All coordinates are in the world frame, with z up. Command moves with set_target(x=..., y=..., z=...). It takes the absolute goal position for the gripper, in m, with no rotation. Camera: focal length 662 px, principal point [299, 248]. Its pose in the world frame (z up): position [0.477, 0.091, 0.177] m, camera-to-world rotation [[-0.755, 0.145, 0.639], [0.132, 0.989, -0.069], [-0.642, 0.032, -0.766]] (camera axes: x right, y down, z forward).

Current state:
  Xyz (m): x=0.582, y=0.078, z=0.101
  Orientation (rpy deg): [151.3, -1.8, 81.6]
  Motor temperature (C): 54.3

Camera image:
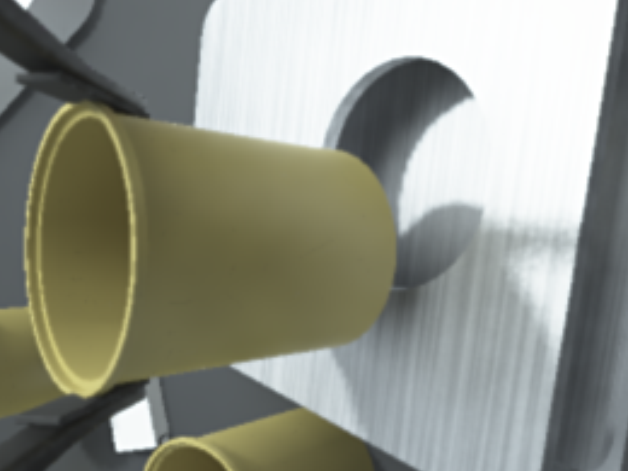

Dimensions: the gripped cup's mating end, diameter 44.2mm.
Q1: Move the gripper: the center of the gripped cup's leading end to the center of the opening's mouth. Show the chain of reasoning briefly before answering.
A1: Now at x=0.582, y=0.078, z=0.101
Move by x=-0.015, y=-0.014, z=-0.009
x: 0.582 - 0.015 = 0.567
y: 0.078 - 0.014 = 0.064
z: 0.101 - 0.009 = 0.092
=> set_target(x=0.567, y=0.064, z=0.092)
